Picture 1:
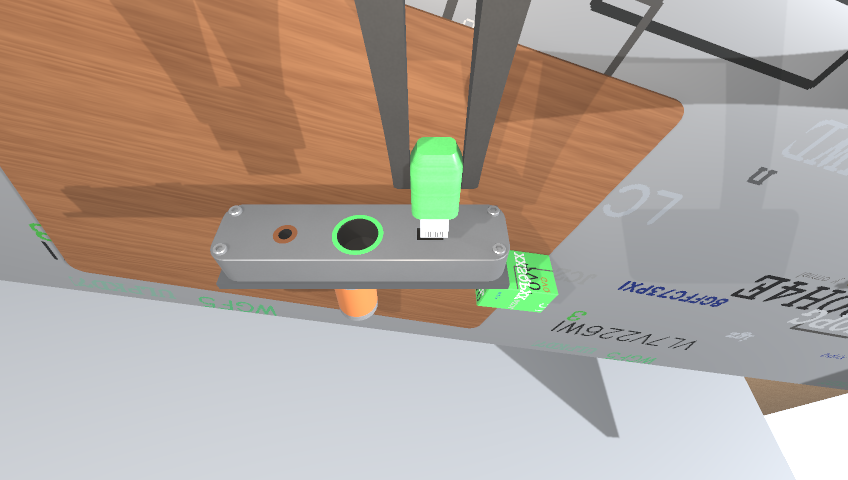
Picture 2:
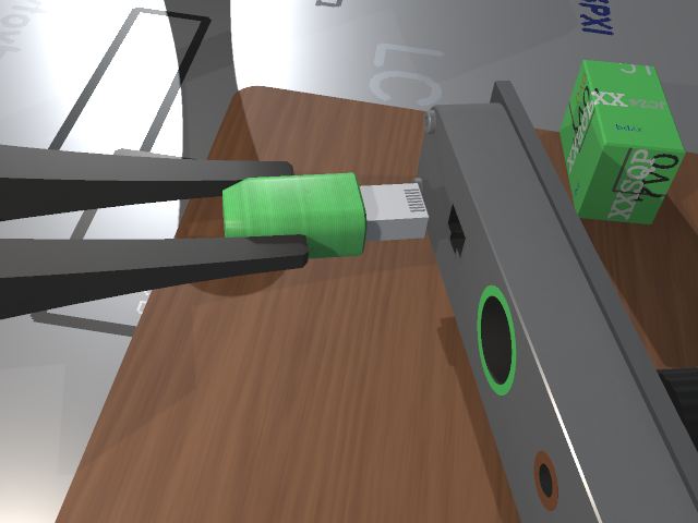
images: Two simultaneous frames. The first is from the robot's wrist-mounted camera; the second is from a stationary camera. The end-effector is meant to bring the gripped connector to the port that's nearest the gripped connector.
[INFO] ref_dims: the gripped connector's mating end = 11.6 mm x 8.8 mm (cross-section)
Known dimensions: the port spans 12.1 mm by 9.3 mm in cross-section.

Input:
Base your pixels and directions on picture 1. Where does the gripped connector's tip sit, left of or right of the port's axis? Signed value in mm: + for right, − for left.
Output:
2
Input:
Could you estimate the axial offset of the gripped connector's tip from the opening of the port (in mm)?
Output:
9 mm
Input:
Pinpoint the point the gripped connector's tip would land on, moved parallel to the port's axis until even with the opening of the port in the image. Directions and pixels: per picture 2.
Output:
(459, 208)
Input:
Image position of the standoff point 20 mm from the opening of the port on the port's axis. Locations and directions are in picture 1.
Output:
(430, 203)
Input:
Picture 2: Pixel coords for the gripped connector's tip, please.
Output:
(421, 210)
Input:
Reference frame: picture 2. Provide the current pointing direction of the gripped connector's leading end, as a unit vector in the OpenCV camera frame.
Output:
[0.98, -0.07, 0.17]
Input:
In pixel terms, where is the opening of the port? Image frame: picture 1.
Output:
(430, 234)
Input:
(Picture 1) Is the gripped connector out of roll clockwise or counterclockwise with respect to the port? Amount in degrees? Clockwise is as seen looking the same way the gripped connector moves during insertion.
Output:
0 degrees
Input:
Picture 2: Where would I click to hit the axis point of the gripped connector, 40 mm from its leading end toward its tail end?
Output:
(249, 220)
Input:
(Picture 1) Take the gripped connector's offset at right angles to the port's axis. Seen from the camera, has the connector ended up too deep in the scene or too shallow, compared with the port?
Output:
Too shallow
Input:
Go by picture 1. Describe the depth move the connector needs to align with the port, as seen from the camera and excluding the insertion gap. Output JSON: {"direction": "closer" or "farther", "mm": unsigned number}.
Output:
{"direction": "farther", "mm": 6}
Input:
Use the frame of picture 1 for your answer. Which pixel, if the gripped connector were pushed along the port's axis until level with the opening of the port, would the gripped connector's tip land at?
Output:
(433, 244)
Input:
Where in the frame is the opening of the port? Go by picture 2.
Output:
(456, 230)
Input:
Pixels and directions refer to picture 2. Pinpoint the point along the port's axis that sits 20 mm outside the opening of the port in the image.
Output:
(374, 235)
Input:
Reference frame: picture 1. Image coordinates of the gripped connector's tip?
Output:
(434, 231)
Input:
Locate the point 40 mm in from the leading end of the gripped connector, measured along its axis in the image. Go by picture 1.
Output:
(436, 158)
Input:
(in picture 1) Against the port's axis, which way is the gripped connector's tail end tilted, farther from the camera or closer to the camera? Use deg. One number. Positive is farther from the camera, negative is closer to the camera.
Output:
0
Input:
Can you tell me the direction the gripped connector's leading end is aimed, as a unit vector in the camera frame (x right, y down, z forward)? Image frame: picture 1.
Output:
[0.00, 0.62, 0.79]
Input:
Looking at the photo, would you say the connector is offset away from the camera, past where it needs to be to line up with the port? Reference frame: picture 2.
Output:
No
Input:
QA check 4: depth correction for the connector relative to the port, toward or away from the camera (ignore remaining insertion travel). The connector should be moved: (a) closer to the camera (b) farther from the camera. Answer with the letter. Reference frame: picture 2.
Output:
b
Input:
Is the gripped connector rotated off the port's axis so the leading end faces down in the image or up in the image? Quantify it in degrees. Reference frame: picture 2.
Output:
0 degrees
